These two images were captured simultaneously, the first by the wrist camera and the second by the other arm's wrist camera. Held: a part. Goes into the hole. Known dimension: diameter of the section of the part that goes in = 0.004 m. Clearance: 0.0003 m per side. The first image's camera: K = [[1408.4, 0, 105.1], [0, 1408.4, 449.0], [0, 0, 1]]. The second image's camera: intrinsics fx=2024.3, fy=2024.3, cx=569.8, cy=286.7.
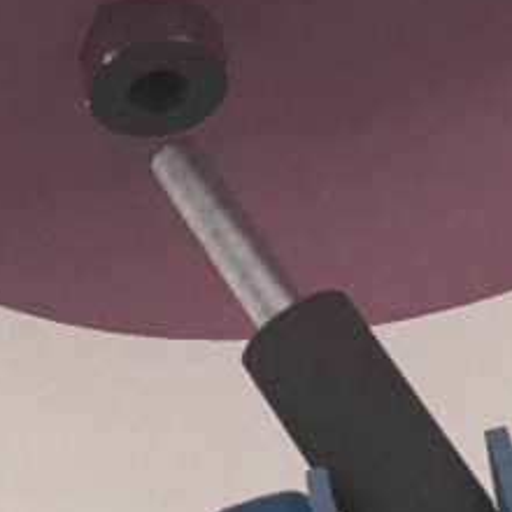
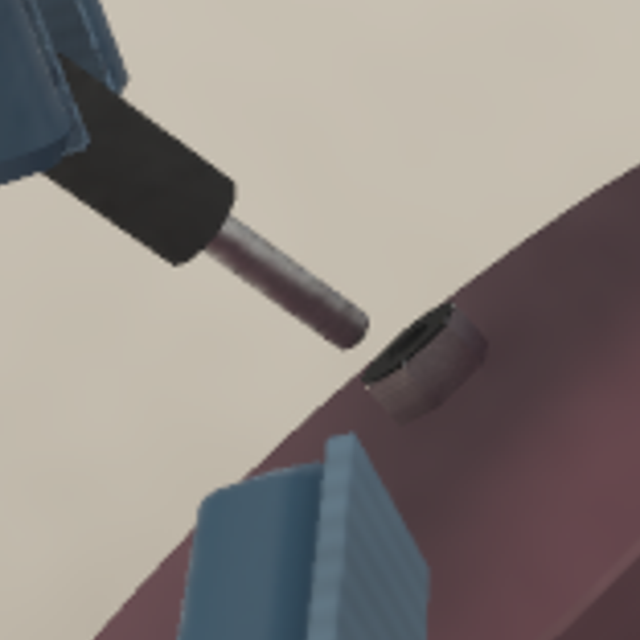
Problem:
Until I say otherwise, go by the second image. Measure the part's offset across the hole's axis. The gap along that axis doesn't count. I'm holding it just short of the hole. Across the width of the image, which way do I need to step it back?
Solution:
To the right.

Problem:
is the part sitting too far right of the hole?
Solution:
no

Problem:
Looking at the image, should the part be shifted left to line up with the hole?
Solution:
No

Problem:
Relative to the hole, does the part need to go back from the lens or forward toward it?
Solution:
Forward toward the lens, 1.0 mm.

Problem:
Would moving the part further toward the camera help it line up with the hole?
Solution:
Yes

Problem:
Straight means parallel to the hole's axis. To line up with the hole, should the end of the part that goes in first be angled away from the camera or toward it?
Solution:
toward

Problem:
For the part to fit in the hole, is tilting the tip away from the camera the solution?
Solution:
No

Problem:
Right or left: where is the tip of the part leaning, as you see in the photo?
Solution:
right

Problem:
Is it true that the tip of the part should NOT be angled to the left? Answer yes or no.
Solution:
no
